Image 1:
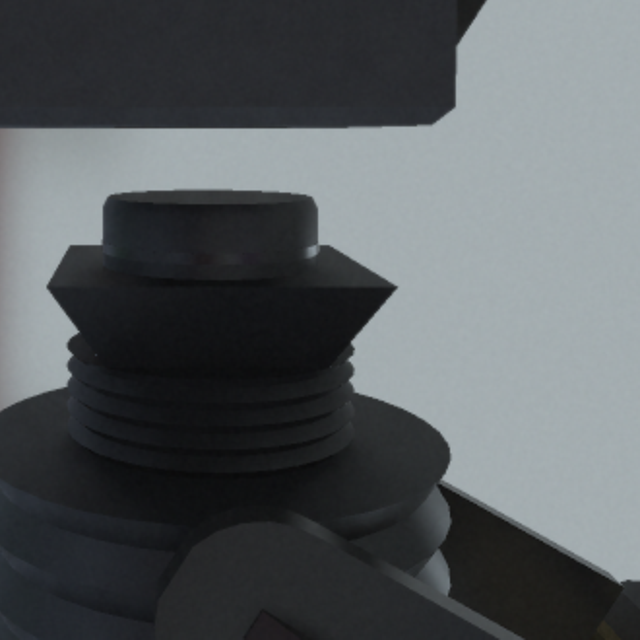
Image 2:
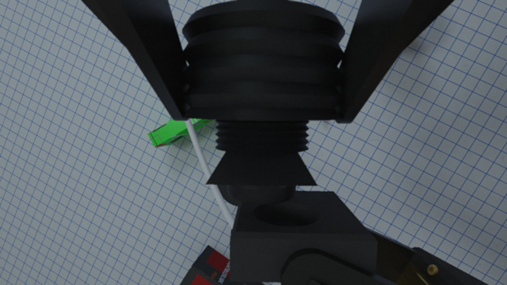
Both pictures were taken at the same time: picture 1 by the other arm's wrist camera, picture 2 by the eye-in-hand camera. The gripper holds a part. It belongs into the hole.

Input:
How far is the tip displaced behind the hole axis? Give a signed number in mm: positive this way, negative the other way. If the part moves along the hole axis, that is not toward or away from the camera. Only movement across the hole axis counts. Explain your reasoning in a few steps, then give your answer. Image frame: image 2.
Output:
Image 2: tip at x=261, y=193, hole at x=286, y=212
Image 1: tip at x=209, y=196, hole at x=195, y=127
Let g be the gap along the axis, d the offset away from image 2's camera, and s the offset to the right in image 2
s ≈ -9.5 mm
In image 2 it looks 6.4 mm out along the axis: 0.94 g + 0.35 d + 0.02 s = 6.4
In image 1 it looks 1.7 mm across the axis (right is positive): -0.99 d + 0.11 s = 1.7
Solving: g = 8.0 mm, d = -2.8 mm
Answer: -2.8

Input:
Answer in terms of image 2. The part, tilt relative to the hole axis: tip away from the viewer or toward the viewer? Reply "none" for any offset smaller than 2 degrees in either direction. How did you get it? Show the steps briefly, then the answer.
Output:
Tip at x=261, y=193
50 mm back along its center line: x=263, y=54
If it were straight, that would be at x=263, y=54
The difference has a component of 0.0 px toward the viewer
At about 0.58 px/mm, that's 0.0 / 0.58 = 0.0 mm
Its rear end leans asin(0.0 / 50) = 0° that way
Answer: none

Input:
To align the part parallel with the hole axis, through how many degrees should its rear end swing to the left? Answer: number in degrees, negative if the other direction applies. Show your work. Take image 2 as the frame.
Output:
Tip at x=261, y=193
50 mm back along its center line: x=263, y=54
If it were straight, that would be at x=263, y=54
The difference has a component of 0.9 px to the left
At about 2.86 px/mm, that's 0.9 / 2.86 = 0.3 mm
Its rear end leans asin(0.3 / 50) = 0° that way
Answer: 0

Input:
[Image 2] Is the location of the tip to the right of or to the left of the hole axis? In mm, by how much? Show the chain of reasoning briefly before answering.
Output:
Tip at x=261, y=193, hole at x=286, y=212
Gap along the axis ≈ 8.0 mm
Pushed straight in, it lands at x=261, y=214
Its miss has a component of 25.2 px to the left
Scale that way ≈ 2.66 px/mm
Offset = 25.2 / 2.66 = 9.5 mm
Answer: 9.5 mm left

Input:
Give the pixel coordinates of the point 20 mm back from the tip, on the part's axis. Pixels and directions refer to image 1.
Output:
x=209, y=365

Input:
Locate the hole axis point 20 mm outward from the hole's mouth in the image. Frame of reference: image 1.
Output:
x=194, y=313

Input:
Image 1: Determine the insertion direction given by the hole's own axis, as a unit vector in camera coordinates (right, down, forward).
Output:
[0.00, -1.00, -0.02]

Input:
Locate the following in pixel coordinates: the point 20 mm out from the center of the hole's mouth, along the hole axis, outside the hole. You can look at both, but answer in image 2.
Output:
x=287, y=160

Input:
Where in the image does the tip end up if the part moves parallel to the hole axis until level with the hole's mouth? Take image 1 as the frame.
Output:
x=209, y=128

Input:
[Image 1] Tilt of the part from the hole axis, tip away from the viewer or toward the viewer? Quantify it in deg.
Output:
0 degrees

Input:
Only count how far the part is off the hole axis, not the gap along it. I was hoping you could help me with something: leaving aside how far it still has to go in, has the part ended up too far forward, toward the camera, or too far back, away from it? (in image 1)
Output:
back

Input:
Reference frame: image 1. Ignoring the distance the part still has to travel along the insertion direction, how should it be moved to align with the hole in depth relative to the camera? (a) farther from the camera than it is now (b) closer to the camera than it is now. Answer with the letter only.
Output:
b
